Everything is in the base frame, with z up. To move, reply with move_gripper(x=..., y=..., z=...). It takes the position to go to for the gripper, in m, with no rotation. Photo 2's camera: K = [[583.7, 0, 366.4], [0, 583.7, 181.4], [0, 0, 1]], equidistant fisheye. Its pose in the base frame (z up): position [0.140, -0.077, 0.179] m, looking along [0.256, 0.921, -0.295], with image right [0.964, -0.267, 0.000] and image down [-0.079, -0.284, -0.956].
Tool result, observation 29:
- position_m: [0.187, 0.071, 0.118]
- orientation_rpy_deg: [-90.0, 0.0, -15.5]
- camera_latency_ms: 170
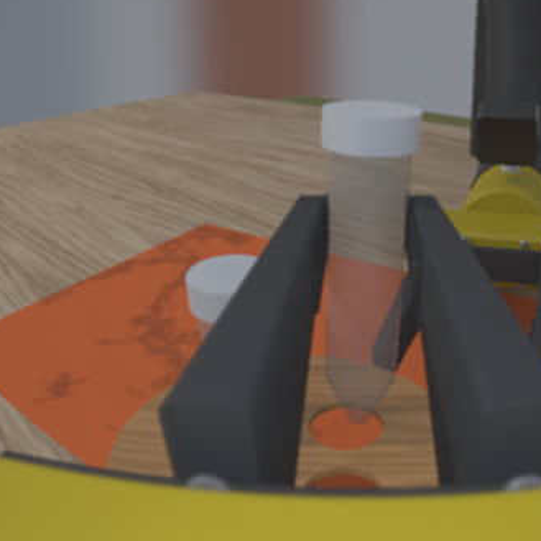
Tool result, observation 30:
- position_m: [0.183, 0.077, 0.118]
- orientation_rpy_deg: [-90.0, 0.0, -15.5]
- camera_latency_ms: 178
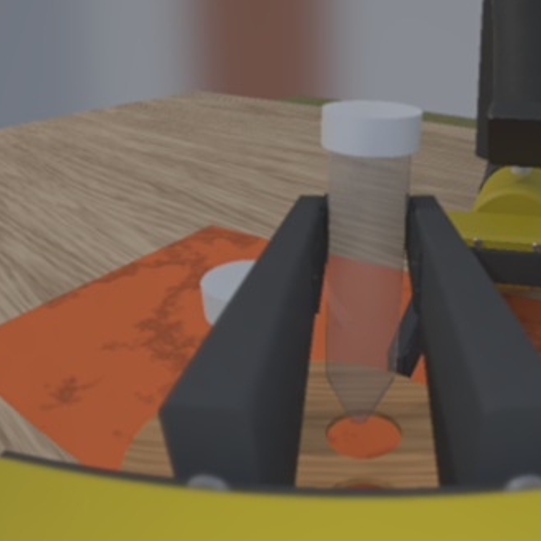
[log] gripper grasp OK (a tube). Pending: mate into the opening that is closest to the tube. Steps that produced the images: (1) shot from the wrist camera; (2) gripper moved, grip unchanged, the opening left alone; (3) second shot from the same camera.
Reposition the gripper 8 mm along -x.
move_gripper(x=0.175, y=0.077, z=0.118)
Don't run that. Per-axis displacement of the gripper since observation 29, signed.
[-0.004, 0.006, 0.000]
